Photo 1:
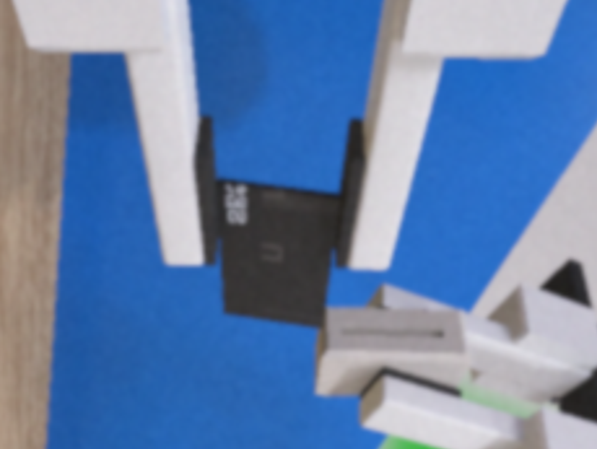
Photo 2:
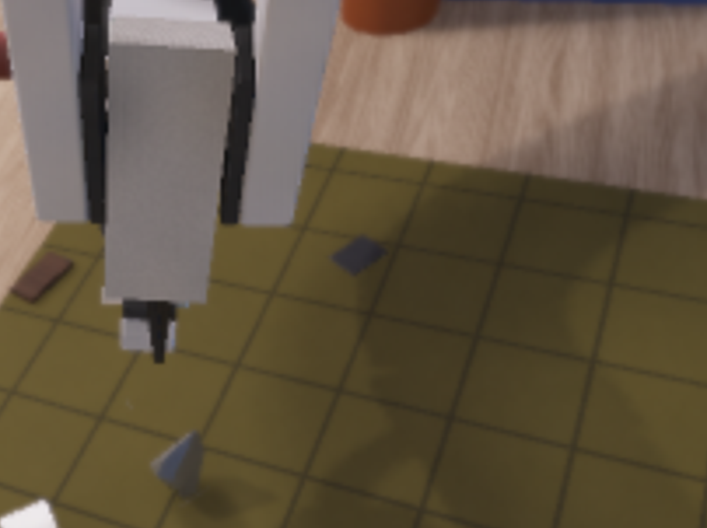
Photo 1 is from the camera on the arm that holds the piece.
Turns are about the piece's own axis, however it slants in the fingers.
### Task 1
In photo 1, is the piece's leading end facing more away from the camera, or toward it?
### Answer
away

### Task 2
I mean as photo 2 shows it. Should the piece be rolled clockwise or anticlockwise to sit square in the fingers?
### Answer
clockwise

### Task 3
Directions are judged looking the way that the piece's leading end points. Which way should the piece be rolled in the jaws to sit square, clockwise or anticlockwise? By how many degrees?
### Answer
anticlockwise, 10°
